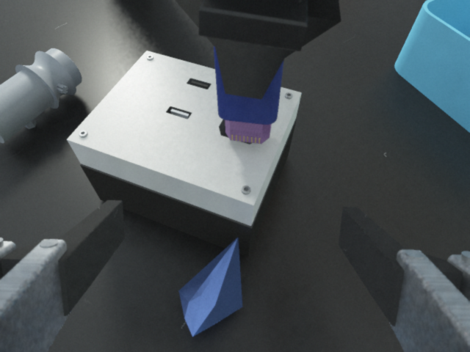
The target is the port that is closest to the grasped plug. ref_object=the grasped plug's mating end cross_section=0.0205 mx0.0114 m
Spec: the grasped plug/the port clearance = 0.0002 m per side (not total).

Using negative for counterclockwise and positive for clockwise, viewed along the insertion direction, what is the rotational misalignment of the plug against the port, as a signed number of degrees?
-11°
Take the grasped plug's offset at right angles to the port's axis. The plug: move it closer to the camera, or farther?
Farther
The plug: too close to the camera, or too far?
Too close
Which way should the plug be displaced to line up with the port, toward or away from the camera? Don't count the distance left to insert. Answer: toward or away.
away
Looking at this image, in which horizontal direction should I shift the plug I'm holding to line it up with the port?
To the left.
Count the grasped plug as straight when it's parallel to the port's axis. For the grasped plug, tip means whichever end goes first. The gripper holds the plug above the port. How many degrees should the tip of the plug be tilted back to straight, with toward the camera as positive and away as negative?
-4°
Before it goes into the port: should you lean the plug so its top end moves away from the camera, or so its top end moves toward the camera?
toward
